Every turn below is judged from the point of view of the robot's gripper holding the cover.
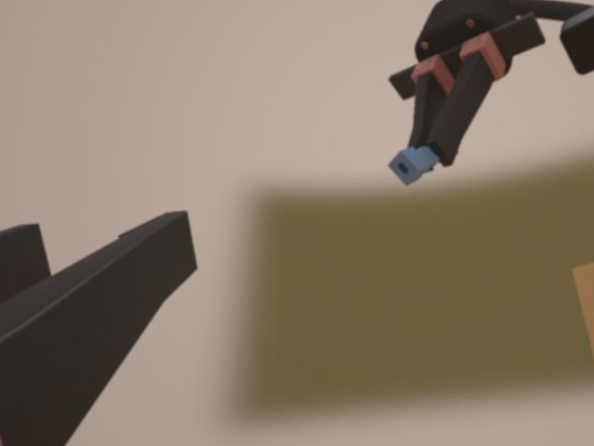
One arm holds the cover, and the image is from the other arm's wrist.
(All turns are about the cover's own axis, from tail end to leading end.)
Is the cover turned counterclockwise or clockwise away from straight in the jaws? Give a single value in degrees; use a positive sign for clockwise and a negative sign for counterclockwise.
27

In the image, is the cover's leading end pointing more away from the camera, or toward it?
Toward
